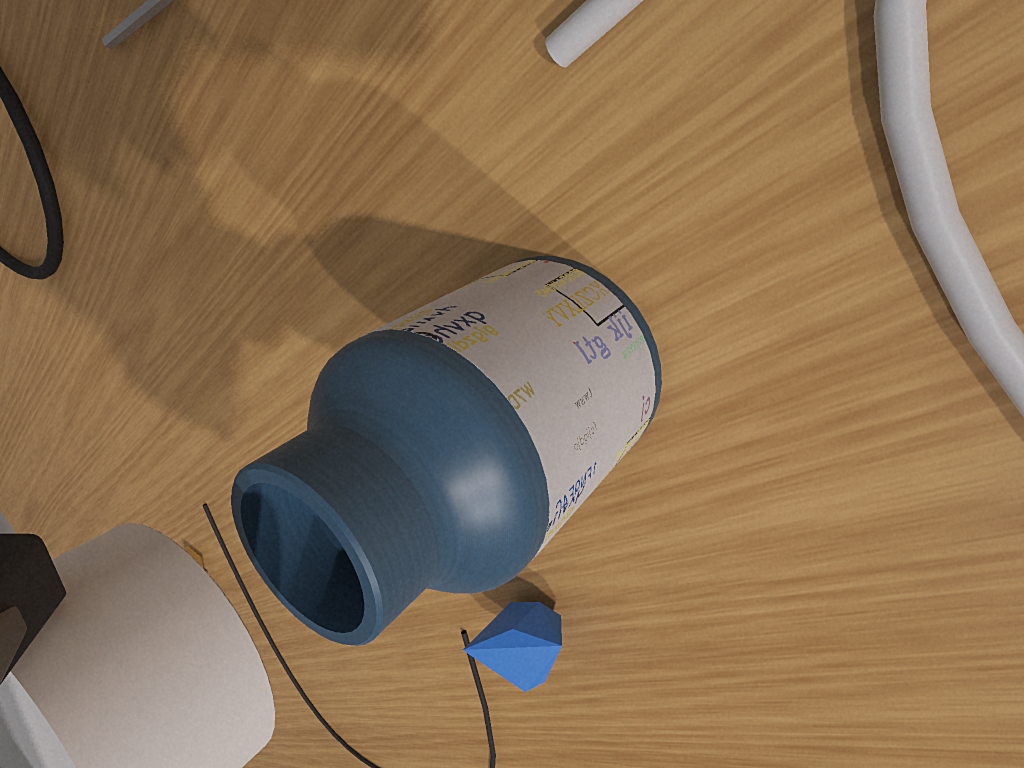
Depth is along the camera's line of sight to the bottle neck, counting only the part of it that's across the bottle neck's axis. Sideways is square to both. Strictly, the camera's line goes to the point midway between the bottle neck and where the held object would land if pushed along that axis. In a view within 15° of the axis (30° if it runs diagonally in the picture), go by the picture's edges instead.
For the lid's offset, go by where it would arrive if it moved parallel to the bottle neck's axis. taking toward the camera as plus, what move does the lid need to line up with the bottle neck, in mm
+8.4 mm
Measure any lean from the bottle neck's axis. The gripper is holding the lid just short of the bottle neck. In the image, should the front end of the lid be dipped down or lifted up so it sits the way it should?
up
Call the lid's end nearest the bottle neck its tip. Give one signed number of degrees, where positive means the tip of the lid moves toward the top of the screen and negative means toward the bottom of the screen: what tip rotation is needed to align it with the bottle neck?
2
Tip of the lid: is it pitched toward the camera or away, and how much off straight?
Away, 5°
